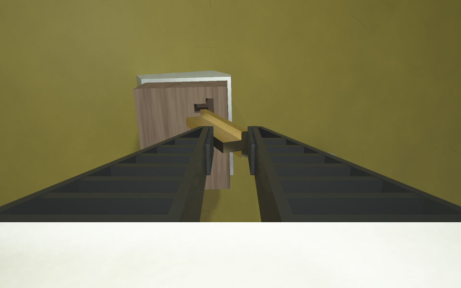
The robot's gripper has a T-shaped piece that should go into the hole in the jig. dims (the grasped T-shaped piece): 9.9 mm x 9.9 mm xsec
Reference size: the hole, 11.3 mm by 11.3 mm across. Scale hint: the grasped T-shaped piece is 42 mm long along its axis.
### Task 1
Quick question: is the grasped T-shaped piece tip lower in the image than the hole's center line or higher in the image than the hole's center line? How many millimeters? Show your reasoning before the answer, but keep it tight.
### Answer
Tip at (196, 120), hole at (203, 108)
Gap along the axis ≈ 40.9 mm
Pushed straight in, it lands at (203, 103)
Its miss has a component of 4.4 px up in the image
Scale that way ≈ 1.72 px/mm
Offset = 4.4 / 1.72 = 2.6 mm
=> higher, 2.6 mm
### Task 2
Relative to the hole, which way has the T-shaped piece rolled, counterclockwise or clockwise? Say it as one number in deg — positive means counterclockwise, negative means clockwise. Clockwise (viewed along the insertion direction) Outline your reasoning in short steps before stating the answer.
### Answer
Across its tip, its midline runs from (196, 109) to (196, 131)
Matched to the hole, that would run from (195, 110) to (196, 131)
So it's rolled about 2° clockwise
=> -2
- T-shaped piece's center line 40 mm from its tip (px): (233, 144)
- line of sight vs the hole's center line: 12°
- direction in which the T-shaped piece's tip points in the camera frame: [-0.42, -0.27, 0.87]
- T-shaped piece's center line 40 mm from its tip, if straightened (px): (184, 148)
